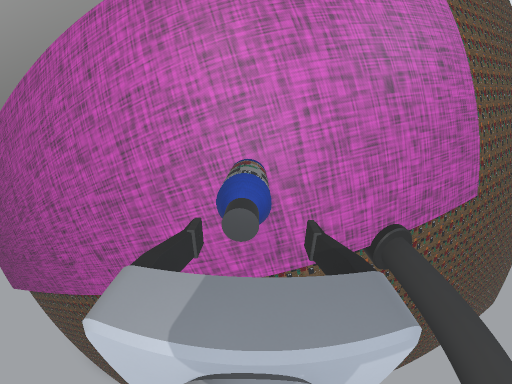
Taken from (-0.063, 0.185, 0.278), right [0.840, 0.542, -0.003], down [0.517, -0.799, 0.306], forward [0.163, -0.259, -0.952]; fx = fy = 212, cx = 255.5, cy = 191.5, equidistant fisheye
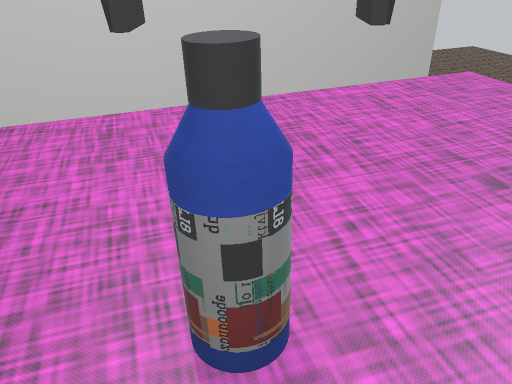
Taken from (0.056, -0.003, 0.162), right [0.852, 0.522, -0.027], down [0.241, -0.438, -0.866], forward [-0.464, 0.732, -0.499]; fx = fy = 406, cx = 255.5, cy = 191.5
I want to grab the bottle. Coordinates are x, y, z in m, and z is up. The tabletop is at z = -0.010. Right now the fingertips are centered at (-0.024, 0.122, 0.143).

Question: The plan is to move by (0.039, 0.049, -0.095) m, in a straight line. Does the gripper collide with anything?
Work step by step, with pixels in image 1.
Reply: Path of the gripper's tip: (254, 232) to (307, 175)
Height above the table: 0.153 m to 0.058 m
After 0.027 m, a finger hits the bottle at (224, 215).
Answer: Yes.

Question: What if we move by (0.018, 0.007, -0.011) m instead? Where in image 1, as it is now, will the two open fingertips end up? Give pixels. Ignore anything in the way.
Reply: (229, 228) and (324, 229)

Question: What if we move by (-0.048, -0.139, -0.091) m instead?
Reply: (147, 253) and (197, 258)

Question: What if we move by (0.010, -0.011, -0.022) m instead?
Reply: (213, 233) and (301, 235)

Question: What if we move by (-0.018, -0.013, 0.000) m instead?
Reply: (176, 231) and (276, 235)
